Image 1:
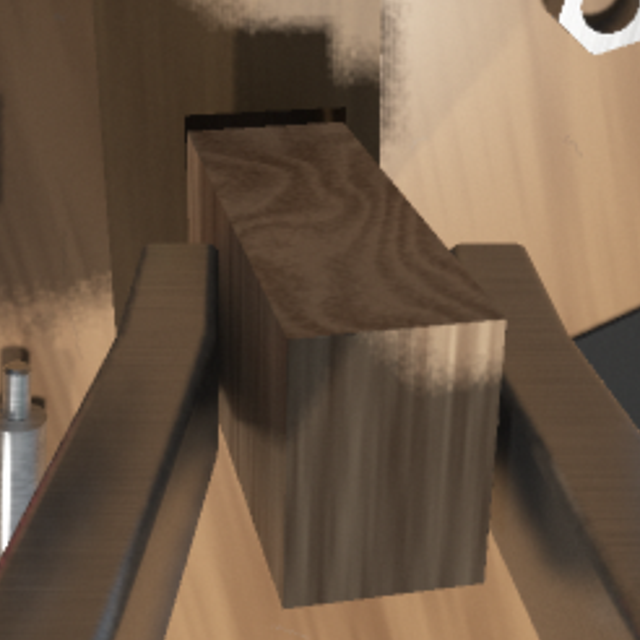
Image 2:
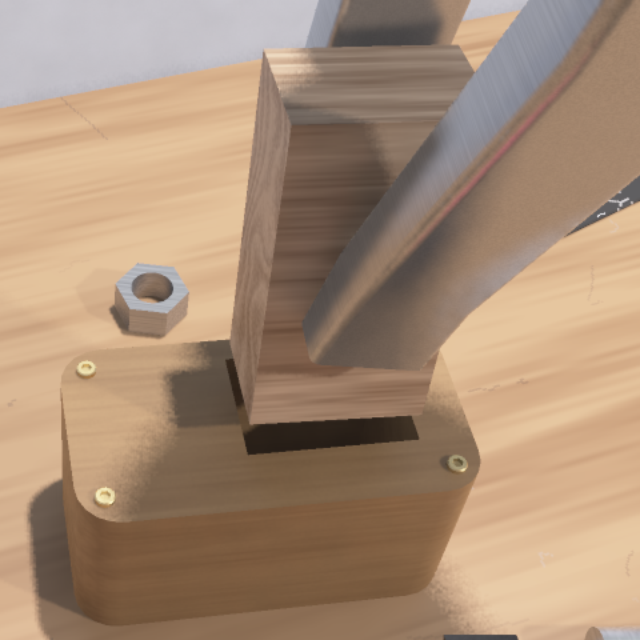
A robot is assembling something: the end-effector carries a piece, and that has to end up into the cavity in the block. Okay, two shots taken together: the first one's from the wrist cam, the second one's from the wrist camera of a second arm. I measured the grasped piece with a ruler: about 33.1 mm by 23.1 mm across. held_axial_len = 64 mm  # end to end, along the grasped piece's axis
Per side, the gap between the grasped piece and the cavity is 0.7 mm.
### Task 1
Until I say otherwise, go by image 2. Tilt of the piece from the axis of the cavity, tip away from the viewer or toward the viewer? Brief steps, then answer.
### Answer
If it were straight, the piece would be seen about 41° from end-on
It's seen about 48° from end-on
Its rear end leans 48 - 41 = 7° away from the viewer, so its tip points toward the viewer
Final answer: toward
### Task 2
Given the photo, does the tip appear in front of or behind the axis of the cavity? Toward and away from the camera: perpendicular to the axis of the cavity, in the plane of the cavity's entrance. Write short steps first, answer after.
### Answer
Image 2: tip at (323, 377), cavity at (320, 398)
Image 1: tip at (264, 231), cavity at (267, 216)
Let g be the gap along the axis, d the offset away from image 2's camera, and s the offset to the right in image 2
s ≈ -0.4 mm
In image 2 it looks 4.1 mm out along the axis: 0.64 g + 0.76 d = 4.1
In image 1 it looks -1.0 mm across the axis (right is positive): 0.82 d - 0.57 s = -1.0
Solving: g = 8.2 mm, d = -1.5 mm
Final answer: in front
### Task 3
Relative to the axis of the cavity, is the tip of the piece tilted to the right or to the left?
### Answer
right
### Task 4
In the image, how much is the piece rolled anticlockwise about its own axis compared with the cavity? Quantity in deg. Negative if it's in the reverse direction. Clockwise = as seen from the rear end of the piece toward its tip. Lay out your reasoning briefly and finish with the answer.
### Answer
Across its tip, its midline runs from (239, 382) to (405, 373)
Matched to the cavity, that would run from (239, 383) to (404, 371)
So it's rolled about 2° clockwise
Final answer: -2
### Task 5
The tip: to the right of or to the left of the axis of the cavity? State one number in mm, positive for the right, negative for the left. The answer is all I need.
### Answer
-0.4
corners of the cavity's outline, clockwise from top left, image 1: (184, 115), (345, 107), (345, 311), (193, 320)
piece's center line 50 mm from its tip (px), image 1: (355, 400)
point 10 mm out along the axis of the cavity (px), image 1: (273, 242)
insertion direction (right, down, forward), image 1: [-0.08, -0.36, 0.93]
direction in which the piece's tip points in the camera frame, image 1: [-0.19, -0.36, 0.91]
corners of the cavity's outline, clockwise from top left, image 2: (224, 359), (387, 346), (419, 439), (247, 455)
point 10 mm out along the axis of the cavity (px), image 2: (328, 366)
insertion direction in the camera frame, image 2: [-0.04, 0.63, 0.78]
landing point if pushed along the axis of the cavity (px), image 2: (316, 403)
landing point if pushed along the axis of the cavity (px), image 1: (259, 211)
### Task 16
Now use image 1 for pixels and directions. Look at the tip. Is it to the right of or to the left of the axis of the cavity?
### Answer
left
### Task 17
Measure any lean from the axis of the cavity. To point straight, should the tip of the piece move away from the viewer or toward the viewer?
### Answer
away
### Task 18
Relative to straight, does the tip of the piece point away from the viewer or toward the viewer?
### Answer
toward
